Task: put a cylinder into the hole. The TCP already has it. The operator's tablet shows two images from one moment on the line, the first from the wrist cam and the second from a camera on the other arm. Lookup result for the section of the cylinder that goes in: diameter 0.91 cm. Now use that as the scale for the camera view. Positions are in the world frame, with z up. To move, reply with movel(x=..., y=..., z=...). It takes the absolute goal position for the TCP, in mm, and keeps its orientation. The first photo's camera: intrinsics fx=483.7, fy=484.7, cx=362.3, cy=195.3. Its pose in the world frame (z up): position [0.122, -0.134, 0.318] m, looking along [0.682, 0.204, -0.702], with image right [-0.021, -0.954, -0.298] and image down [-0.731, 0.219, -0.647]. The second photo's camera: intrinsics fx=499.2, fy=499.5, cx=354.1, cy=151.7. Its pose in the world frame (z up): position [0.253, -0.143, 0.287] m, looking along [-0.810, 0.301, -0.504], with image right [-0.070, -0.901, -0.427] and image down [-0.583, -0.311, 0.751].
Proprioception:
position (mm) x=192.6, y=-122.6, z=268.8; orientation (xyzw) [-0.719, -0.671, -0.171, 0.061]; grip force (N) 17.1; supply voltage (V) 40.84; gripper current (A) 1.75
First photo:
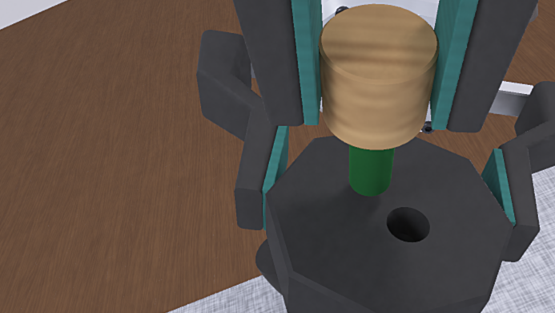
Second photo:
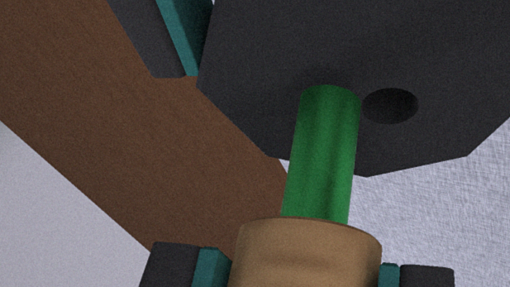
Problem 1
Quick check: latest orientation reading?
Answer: [-0.719, -0.671, -0.171, 0.061]
